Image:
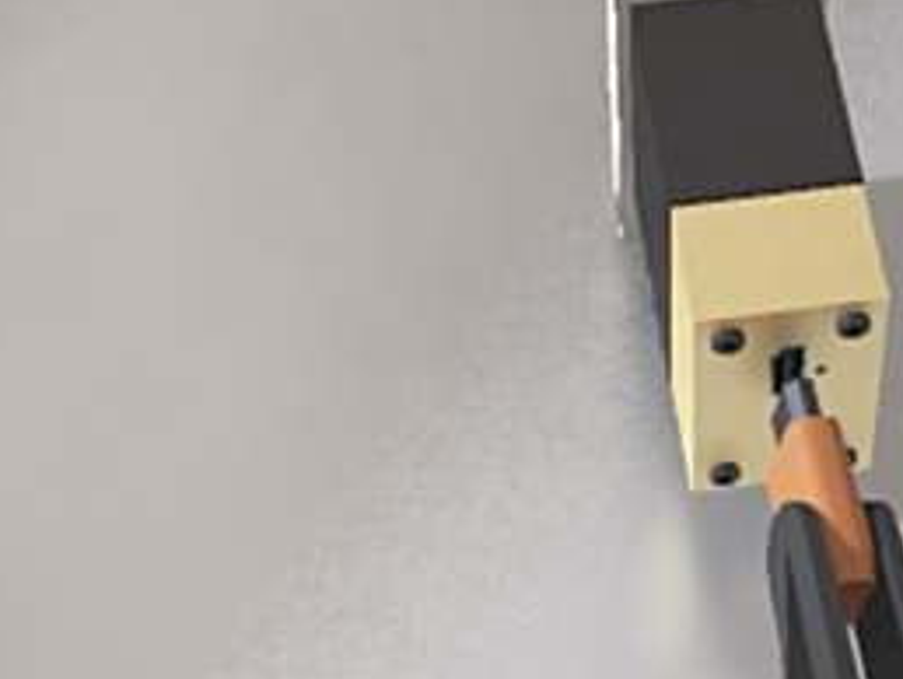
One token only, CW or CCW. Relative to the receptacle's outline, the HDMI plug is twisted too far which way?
CW

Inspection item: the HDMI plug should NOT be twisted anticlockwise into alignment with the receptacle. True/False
False

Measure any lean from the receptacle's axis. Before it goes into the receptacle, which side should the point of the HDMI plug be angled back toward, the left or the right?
It should be angled back toward the right.

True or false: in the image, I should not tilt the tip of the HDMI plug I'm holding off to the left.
True

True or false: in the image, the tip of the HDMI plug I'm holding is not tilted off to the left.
False

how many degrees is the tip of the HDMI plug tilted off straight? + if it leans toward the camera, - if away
+3.9°

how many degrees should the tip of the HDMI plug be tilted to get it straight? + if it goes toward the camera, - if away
-3.9°

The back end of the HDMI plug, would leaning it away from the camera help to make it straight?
No

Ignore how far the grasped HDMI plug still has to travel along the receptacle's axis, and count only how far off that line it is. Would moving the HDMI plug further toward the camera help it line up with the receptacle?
Yes
